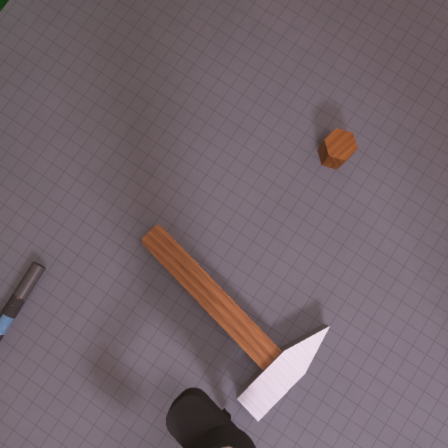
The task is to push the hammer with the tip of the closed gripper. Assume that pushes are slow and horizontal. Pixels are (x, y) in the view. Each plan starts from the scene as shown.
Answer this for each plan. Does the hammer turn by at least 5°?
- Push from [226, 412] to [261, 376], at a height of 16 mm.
No.
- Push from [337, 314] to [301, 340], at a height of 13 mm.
No.
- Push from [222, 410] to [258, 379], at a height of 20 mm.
No.
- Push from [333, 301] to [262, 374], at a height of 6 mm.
No.
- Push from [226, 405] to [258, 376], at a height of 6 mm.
No.
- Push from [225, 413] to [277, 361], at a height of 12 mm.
No.
